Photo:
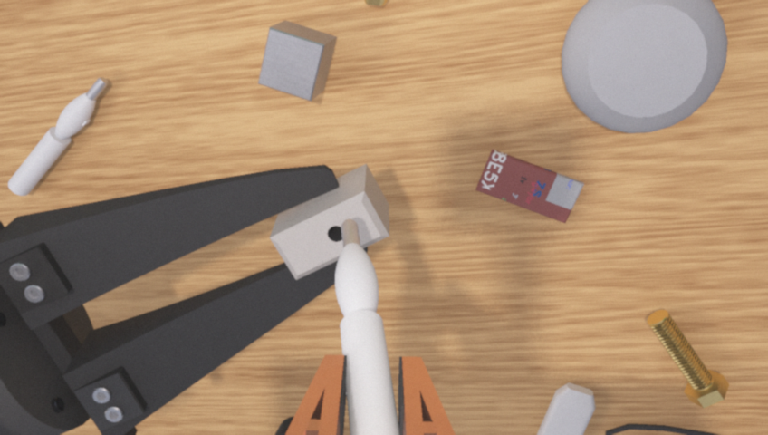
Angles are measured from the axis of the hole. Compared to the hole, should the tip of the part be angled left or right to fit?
Right.
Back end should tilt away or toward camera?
toward
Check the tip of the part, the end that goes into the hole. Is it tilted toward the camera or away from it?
Toward the camera
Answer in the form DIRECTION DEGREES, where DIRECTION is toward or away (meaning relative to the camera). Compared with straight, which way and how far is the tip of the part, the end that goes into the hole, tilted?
toward 17
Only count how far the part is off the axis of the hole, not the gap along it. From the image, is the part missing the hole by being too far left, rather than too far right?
No
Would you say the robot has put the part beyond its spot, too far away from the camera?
No
